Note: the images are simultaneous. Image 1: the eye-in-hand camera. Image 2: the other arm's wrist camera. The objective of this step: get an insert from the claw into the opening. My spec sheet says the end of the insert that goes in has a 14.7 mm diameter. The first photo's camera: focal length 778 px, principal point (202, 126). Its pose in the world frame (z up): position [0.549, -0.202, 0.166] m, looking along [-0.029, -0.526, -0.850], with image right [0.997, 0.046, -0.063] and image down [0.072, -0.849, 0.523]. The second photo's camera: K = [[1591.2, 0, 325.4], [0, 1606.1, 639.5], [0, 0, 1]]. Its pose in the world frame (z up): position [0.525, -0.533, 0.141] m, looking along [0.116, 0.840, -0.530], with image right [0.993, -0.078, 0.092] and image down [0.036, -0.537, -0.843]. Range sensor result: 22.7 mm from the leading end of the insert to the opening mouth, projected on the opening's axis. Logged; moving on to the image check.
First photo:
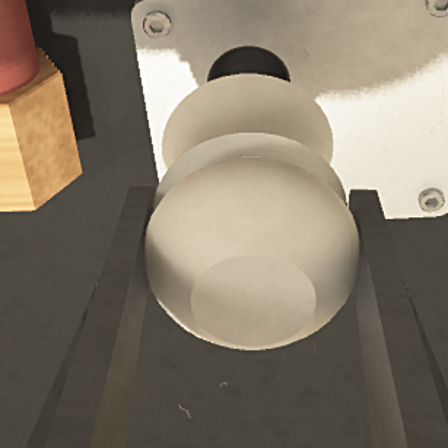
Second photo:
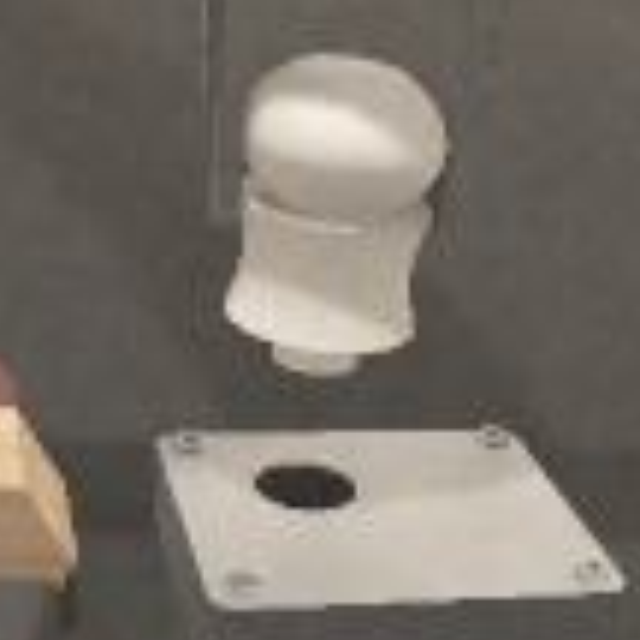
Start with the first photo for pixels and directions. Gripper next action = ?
Swing the insert's rear end 2° to the left, pivoting on its tip. Move the insert 2.4 mm away from the viewer. Then guide it straight in.
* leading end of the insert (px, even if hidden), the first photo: (246, 128)
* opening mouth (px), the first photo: (248, 83)
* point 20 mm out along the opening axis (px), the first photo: (247, 131)
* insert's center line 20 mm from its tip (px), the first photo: (248, 189)
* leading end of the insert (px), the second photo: (313, 358)
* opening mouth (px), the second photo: (305, 486)
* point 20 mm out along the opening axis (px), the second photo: (315, 379)
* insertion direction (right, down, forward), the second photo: [-0.09, 0.84, 0.53]
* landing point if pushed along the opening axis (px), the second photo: (302, 479)
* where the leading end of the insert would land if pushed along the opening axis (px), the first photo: (247, 73)
